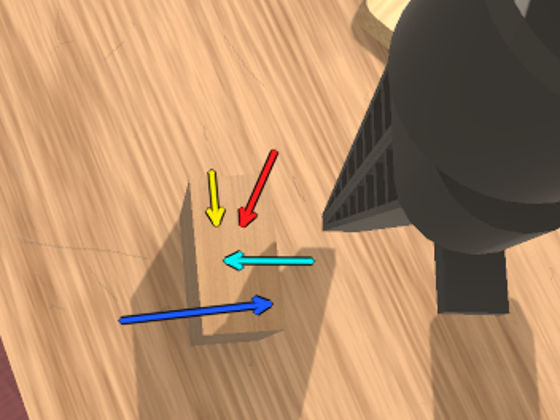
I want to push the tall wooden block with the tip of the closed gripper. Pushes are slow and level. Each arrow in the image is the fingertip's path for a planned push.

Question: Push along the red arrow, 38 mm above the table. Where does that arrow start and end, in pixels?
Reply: From (274, 152) to (242, 223)

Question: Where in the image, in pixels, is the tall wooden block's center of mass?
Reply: (226, 266)

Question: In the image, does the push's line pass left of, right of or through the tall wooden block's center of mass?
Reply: Through it

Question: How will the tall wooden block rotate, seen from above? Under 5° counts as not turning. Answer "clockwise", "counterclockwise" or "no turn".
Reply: no turn
